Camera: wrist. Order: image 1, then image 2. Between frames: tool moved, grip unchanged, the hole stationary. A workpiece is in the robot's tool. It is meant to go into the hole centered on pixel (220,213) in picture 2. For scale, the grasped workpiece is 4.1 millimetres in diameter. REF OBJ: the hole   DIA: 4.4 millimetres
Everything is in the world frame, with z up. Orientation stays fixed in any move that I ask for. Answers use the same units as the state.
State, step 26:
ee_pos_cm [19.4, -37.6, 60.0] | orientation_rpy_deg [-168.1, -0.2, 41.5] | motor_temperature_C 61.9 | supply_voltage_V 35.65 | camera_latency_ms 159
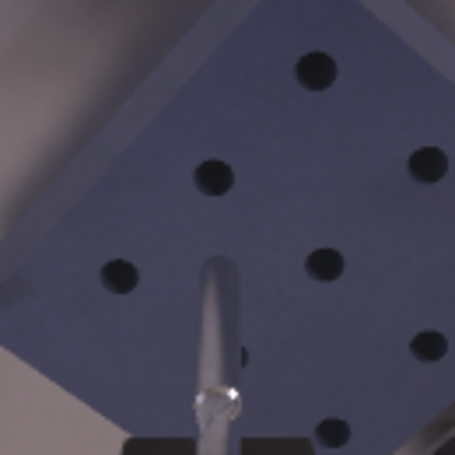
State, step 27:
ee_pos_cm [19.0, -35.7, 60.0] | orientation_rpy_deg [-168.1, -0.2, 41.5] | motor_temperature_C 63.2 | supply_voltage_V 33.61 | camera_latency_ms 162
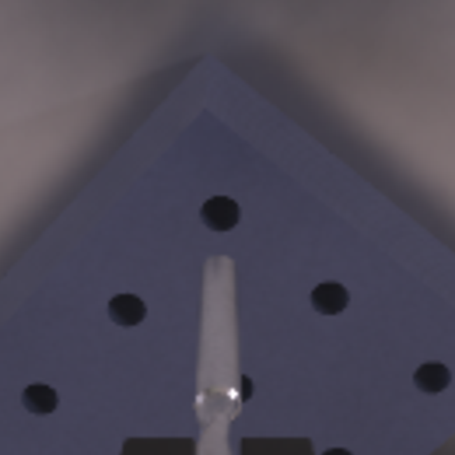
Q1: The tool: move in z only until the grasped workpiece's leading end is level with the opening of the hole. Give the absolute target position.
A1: [19.0, -35.7, 58.7]
